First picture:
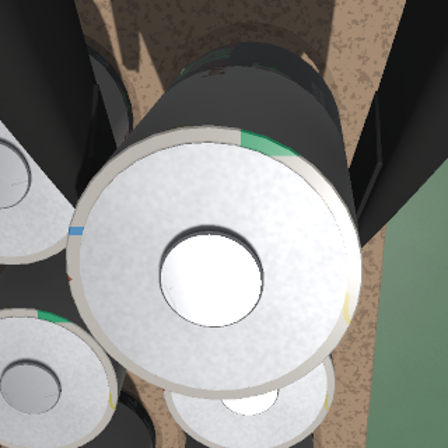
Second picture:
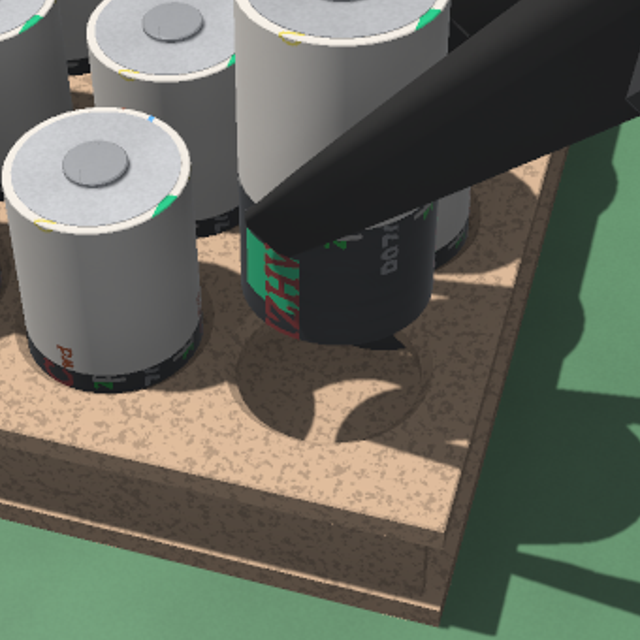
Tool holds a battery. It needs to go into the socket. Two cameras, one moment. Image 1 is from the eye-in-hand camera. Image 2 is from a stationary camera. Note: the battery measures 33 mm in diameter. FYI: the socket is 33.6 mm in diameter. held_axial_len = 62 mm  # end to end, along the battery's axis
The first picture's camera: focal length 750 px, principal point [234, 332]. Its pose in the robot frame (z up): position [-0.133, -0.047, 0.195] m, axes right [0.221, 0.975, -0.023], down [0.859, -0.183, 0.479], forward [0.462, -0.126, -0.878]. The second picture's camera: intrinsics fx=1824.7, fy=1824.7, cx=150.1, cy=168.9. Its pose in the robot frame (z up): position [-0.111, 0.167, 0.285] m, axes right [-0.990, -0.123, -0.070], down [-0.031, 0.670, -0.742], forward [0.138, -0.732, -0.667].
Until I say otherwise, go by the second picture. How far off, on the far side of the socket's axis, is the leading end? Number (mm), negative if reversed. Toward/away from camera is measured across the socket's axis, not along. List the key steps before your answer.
The second picture: leading end at [336, 280], socket at [328, 363]
The first picture: leading end at [249, 137], socket at [249, 119]
Let g be the gap along the axis, d the offset away from the second picture's camera, and s the offset to the right in the second picture
s ≈ 1.6 mm
In the second picture it looks 14.3 mm out along the axis: 0.67 g + 0.74 d = 14.3
In the first picture it looks 0.0 mm across the axis (right is positive): -0.96 d - 0.29 s = 0.0
Solving: g = 21.9 mm, d = -0.5 mm
Answer: -0.5
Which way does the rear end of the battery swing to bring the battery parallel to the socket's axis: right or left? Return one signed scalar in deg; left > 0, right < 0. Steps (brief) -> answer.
Leading end at [336, 280]
50 mm back along its center line: [340, 41]
If it were straight, that would be at [335, 53]
The difference has a component of 4.9 px right
At about 6.48 px/mm, that's 4.9 / 6.48 = 0.8 mm
Its rear end leans asin(0.8 / 50) = 1° that way, so its leading end points left
Answer: 1
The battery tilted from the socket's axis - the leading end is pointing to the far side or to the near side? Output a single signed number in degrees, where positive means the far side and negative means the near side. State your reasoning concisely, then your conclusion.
If it were straight, the battery would be seen about 44° from end-on
It's seen about 48° from end-on
Its rear end leans 48 - 44 = 4° to the far side, so its leading end points to the near side
Answer: -4
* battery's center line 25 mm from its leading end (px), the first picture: [238, 179]
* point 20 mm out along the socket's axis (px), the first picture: [249, 143]
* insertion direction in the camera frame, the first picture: [0.02, -0.48, 0.88]
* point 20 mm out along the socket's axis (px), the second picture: [327, 286]
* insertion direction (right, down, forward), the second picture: [0.07, 0.74, 0.67]
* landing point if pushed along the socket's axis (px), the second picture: [336, 365]
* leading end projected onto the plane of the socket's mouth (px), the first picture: [250, 111]
